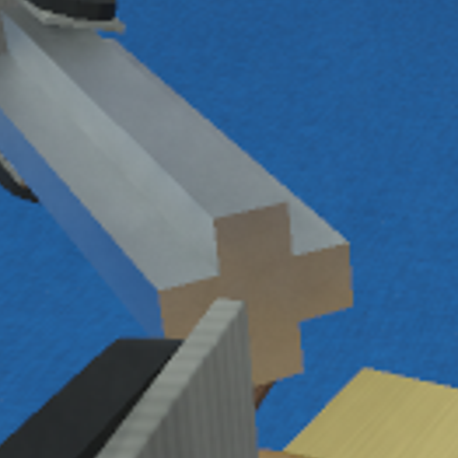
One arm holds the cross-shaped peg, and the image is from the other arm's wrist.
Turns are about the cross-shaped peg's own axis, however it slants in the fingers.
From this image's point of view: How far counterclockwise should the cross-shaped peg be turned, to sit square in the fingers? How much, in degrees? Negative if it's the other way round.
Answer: -17
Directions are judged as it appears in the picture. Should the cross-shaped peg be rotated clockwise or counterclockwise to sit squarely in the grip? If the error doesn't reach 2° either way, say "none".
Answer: clockwise
